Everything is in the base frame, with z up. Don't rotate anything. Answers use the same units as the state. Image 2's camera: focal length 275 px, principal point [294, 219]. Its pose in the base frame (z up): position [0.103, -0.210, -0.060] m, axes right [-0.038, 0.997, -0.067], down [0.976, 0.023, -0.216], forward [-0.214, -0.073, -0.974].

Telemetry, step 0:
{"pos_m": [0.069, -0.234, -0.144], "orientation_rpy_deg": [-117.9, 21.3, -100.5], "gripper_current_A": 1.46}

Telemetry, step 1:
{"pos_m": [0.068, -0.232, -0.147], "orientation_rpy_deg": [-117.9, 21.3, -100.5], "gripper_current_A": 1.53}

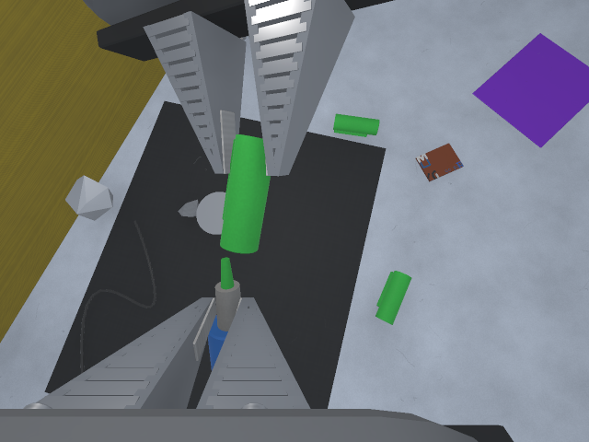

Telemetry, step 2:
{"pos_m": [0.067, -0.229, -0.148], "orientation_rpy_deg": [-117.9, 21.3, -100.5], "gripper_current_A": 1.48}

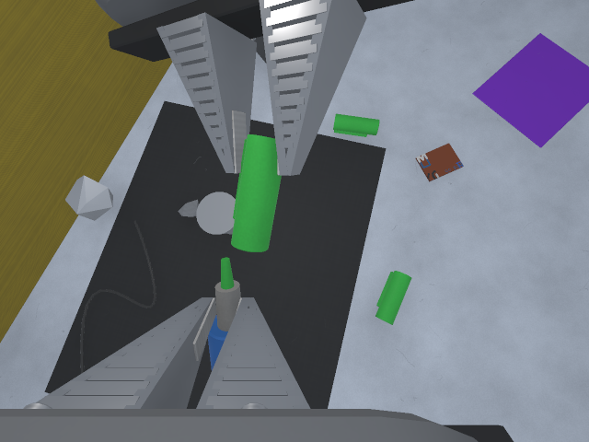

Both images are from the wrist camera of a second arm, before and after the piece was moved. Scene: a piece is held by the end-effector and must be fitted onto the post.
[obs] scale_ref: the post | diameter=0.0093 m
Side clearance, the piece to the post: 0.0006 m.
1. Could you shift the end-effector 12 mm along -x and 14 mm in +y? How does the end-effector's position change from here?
[-0.012, 0.014, 0.000]

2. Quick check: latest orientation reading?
[-117.9, 21.3, -100.5]

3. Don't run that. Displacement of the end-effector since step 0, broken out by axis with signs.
[-0.002, 0.005, -0.004]
